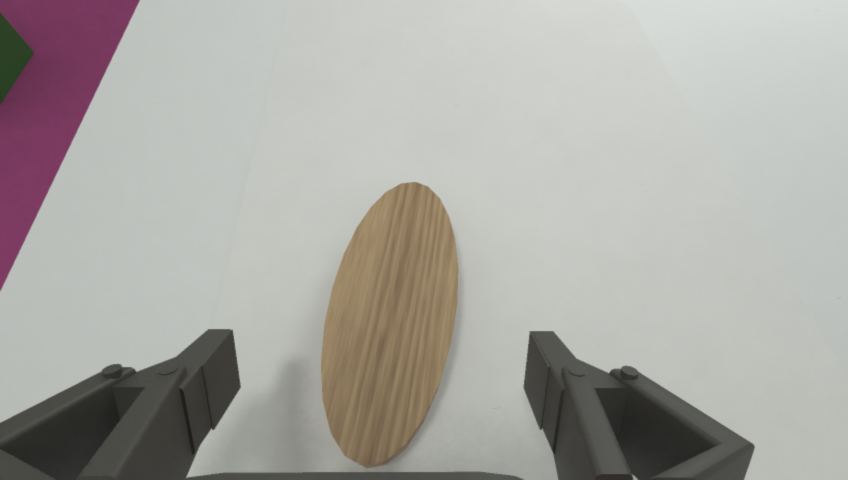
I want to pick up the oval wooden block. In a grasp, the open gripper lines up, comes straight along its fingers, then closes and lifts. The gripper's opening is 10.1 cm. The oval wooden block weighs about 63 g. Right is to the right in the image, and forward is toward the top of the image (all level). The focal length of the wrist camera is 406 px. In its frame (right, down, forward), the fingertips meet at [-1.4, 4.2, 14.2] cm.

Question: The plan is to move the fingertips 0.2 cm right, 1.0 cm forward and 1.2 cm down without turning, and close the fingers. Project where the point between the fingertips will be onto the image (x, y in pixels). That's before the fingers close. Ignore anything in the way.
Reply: [391, 343]

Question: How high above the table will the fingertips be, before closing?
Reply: 3.3 cm

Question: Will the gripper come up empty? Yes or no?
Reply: Yes
